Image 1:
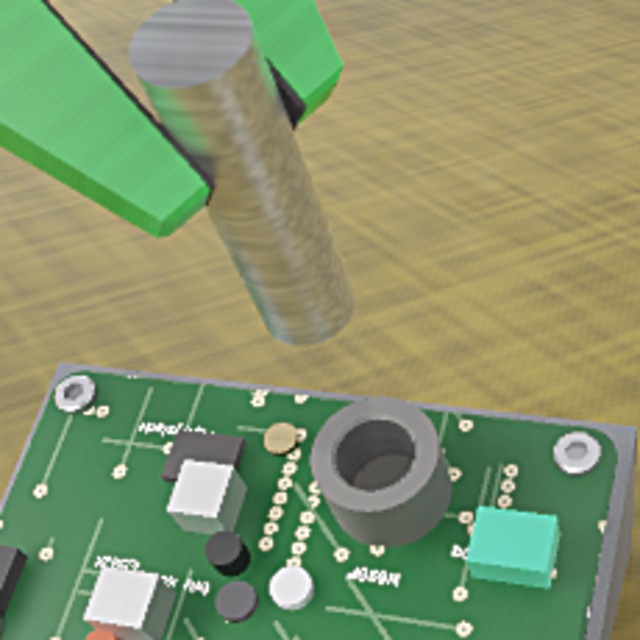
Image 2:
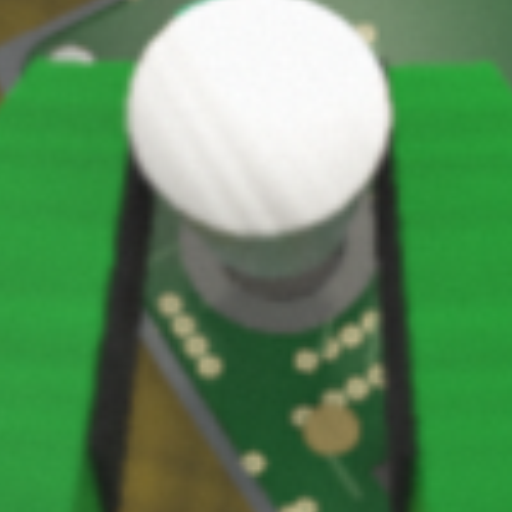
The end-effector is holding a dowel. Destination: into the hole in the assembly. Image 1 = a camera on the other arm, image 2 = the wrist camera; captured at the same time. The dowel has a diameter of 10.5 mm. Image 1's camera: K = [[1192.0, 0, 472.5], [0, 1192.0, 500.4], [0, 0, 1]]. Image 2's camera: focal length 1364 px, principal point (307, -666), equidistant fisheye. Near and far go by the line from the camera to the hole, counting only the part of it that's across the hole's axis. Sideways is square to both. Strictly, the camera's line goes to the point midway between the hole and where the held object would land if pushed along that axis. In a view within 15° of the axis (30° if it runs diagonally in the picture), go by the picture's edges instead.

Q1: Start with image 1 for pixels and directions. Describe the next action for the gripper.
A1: It's lined up and straight, so push it straight in.
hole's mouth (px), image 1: (374, 452)
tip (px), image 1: (309, 306)
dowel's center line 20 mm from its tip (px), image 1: (253, 182)
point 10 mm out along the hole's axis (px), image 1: (357, 414)
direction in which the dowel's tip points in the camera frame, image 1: [0.14, 0.44, 0.88]
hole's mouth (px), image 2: (279, 238)
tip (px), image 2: (272, 203)
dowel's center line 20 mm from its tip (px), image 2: (266, 165)
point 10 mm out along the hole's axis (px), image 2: (278, 229)
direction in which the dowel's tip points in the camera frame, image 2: [-0.01, 0.68, 0.74]
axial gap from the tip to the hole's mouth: 33.2 mm
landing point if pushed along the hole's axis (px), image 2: (279, 240)
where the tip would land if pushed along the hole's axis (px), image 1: (373, 452)
